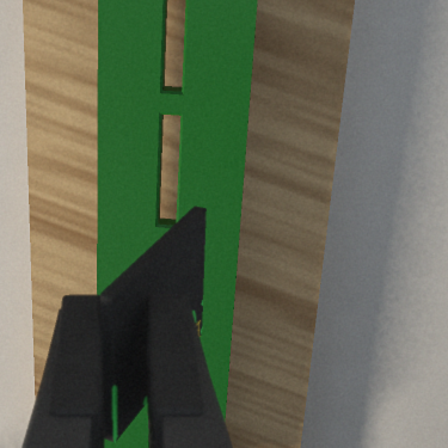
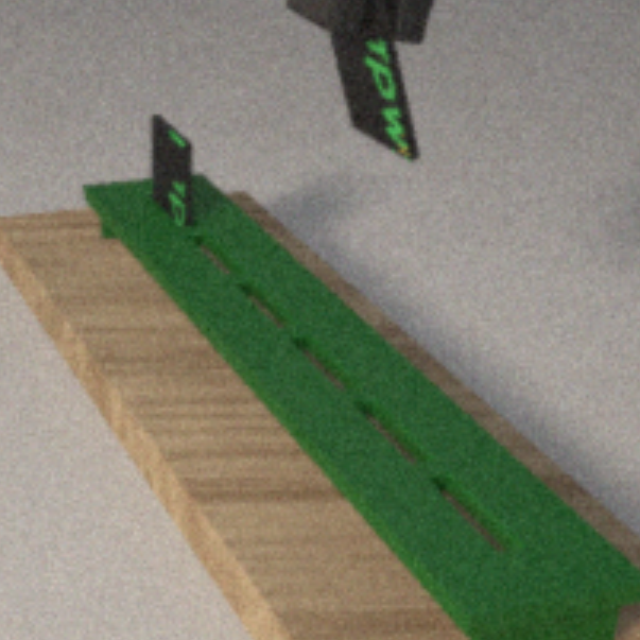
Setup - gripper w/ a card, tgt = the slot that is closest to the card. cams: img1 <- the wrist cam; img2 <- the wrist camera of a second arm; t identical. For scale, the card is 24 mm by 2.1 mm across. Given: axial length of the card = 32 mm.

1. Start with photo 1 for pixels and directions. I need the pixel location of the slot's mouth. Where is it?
(168, 172)
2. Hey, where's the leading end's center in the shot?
(198, 271)
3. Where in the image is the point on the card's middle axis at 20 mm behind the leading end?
(145, 329)
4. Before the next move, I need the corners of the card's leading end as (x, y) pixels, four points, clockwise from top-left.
(195, 205), (206, 207), (202, 333), (191, 330)
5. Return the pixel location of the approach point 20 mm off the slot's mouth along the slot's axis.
(156, 213)
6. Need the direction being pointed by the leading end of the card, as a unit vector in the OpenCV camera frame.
[0.49, -0.33, 0.81]
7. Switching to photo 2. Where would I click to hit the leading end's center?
(385, 142)
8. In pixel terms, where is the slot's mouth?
(323, 360)
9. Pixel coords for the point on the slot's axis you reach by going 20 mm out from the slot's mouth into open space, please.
(329, 263)
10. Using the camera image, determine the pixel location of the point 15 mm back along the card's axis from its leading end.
(367, 64)
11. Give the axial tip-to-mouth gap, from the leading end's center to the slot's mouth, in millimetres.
42
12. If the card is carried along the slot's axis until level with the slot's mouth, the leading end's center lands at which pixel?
(369, 352)
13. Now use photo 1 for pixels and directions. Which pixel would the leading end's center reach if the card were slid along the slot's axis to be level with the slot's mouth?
(216, 173)
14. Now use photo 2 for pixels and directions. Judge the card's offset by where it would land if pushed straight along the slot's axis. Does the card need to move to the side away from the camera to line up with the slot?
No
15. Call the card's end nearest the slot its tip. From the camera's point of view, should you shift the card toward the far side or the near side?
The near side
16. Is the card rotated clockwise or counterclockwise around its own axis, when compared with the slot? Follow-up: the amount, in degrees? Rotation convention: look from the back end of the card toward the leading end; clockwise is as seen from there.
1 degree counterclockwise
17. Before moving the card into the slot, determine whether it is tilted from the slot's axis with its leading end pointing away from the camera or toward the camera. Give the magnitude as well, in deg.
7 degrees away
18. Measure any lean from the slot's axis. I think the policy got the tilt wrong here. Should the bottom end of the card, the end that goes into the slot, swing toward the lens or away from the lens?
toward
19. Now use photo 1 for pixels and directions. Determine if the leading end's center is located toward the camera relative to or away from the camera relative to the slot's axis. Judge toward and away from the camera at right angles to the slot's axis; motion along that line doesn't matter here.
Toward
